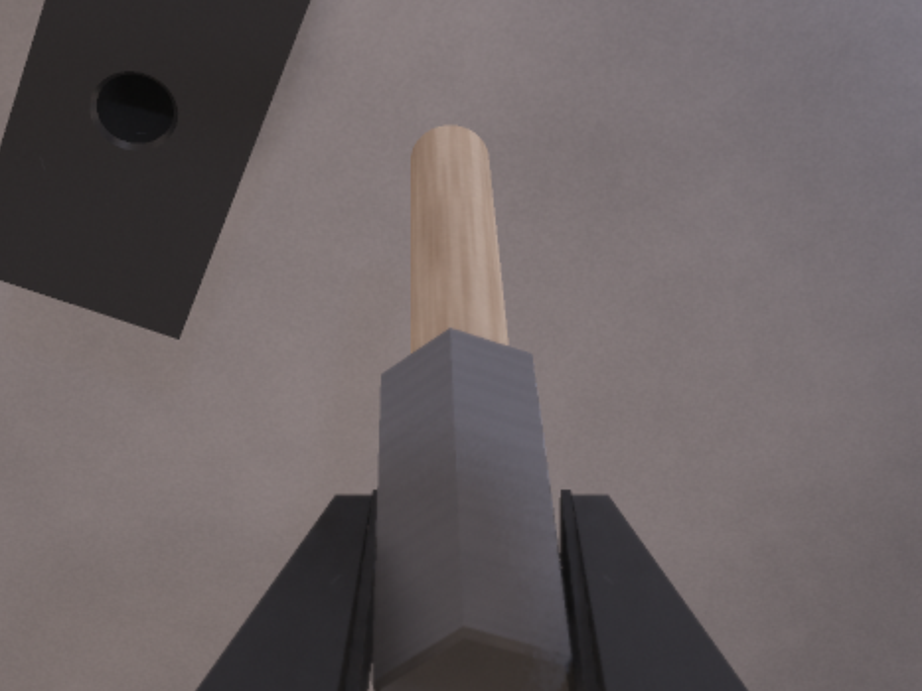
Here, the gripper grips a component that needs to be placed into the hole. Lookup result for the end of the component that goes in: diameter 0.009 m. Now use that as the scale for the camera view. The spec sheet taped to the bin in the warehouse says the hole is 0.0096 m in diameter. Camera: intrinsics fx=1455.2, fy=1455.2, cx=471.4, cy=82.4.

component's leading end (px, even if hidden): x=449, y=158
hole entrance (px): x=133, y=111
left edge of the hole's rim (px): x=95, y=101
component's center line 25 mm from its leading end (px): x=455, y=275
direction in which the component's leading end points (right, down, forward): [-0.04, -0.42, 0.91]
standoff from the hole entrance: 13.7 mm
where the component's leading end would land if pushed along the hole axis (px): x=451, y=107
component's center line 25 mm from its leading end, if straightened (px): x=446, y=273
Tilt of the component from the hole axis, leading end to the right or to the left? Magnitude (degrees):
2° left
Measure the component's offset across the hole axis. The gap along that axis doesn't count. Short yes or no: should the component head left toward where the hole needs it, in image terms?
Yes
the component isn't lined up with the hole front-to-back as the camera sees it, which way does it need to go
back, away from the camera
